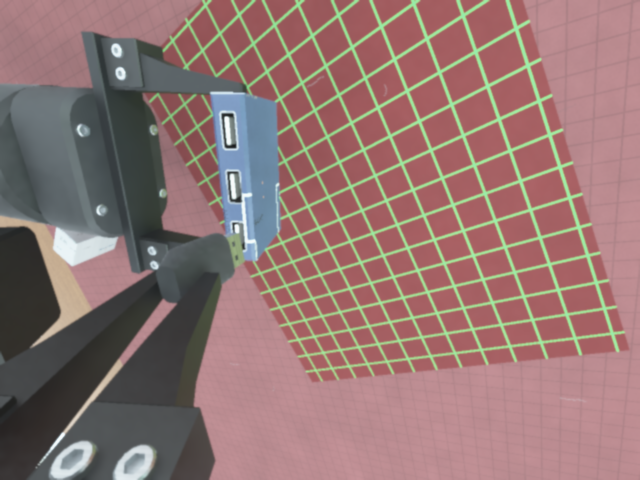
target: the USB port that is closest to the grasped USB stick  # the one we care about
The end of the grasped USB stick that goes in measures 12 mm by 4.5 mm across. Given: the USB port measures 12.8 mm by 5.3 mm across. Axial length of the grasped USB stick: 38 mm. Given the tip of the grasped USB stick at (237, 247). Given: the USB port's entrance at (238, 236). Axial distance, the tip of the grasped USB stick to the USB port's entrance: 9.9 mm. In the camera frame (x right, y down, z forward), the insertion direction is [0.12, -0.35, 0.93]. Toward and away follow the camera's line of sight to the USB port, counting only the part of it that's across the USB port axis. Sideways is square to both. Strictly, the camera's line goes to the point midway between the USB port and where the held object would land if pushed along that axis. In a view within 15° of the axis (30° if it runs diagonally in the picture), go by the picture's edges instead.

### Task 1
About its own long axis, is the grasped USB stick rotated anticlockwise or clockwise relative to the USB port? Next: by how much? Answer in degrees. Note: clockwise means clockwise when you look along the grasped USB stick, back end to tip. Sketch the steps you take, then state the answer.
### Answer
Across its tip, its midline runs from (233, 232) to (240, 262)
Matched to the USB port, that would run from (236, 232) to (237, 262)
So it's rolled about 11° anticlockwise
Final answer: Anticlockwise, 11°
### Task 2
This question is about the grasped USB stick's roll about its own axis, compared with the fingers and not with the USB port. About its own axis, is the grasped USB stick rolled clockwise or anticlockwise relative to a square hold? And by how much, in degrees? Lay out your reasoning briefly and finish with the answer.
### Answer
Across its tip, its midline runs from (233, 232) to (240, 262)
Square in the fingers, that would run from (236, 232) to (237, 262)
So it's rolled about 10° anticlockwise
Final answer: Anticlockwise, 10°
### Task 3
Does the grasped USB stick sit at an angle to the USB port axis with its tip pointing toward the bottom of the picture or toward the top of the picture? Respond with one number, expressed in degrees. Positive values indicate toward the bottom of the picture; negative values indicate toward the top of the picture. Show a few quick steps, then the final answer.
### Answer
Tip at (237, 247)
30 mm back along its center line: (187, 274)
If it were straight, that would be at (196, 287)
The difference has a component of 15.8 px toward the top of the picture
At about 3.47 px/mm, that's 15.8 / 3.47 = 4.6 mm
Its back end leans asin(4.6 / 30) = 9° that way, so its tip points toward the bottom of the picture
Final answer: +9
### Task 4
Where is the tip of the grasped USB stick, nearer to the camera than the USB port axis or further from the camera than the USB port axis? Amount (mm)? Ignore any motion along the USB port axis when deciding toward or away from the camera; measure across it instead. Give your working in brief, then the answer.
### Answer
Tip at (237, 247), USB port at (238, 236)
Gap along the axis ≈ 9.9 mm
Pushed straight in, it lands at (246, 238)
Its miss has a component of 3.8 px nearer to the camera
Scale that way ≈ 2.06 px/mm
Offset = 3.8 / 2.06 = 1.8 mm
Final answer: Nearer, 1.8 mm
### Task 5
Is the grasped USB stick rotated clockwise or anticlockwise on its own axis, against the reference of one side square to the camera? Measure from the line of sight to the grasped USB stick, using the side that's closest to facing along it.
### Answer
Clockwise
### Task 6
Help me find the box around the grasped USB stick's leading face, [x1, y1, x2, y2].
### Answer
[228, 232, 245, 262]
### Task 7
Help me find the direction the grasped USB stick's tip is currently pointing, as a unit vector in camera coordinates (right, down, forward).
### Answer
[0.20, -0.22, 0.95]
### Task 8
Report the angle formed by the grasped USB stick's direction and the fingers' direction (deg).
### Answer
16°
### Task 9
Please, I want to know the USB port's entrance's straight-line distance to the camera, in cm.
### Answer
12.7 cm
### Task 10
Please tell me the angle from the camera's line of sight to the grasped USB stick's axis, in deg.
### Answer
32°
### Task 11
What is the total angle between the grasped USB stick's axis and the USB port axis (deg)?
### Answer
9°
